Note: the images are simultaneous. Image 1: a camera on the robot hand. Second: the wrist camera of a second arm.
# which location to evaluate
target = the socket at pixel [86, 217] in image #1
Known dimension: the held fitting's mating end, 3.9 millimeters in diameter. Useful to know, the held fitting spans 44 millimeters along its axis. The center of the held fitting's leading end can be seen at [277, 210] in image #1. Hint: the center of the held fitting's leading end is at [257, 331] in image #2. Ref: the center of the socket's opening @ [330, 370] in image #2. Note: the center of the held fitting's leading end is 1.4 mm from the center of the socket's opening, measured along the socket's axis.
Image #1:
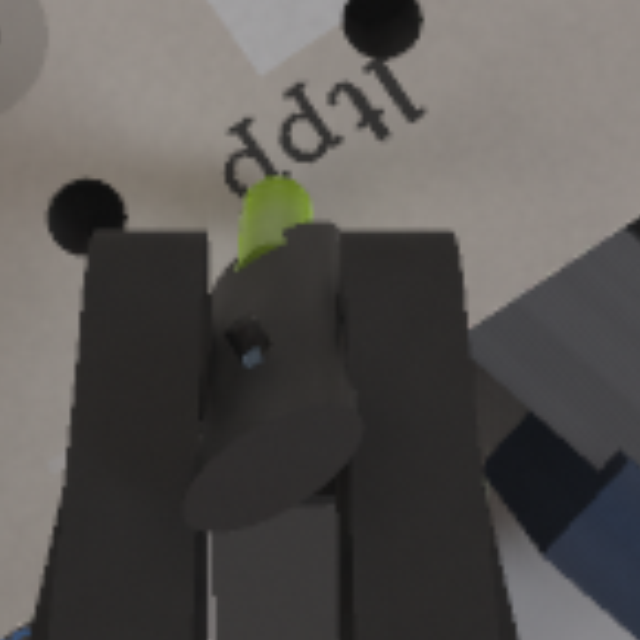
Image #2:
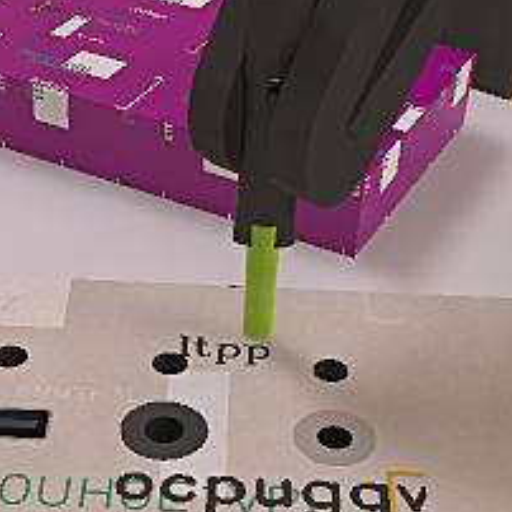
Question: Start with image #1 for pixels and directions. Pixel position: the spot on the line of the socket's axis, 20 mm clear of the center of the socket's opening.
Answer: [51, 314]

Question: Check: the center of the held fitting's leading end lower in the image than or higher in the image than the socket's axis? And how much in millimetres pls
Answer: higher, 0.7 mm

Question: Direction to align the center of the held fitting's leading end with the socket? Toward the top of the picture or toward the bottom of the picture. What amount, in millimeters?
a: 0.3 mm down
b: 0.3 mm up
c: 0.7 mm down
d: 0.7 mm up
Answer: c

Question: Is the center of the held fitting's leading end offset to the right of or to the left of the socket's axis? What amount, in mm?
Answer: right, 10.6 mm

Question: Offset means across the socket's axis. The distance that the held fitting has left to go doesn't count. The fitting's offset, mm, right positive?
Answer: 10.6 mm

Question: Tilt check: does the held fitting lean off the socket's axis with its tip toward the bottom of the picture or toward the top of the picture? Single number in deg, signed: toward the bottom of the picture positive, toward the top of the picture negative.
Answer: 1

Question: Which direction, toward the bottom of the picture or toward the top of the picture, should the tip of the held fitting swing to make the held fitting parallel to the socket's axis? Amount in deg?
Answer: up, 1°

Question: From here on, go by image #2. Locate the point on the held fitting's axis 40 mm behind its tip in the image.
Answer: [278, 19]

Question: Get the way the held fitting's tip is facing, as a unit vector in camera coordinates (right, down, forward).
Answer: [-0.02, 0.70, 0.72]

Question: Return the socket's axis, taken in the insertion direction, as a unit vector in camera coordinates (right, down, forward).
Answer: [-0.02, 0.71, 0.71]

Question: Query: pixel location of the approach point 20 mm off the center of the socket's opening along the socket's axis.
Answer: [348, 230]

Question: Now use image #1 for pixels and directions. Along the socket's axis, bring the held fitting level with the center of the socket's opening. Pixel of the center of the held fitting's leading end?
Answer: [277, 204]

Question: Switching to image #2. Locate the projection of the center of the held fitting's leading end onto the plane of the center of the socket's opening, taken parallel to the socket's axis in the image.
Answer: [256, 340]
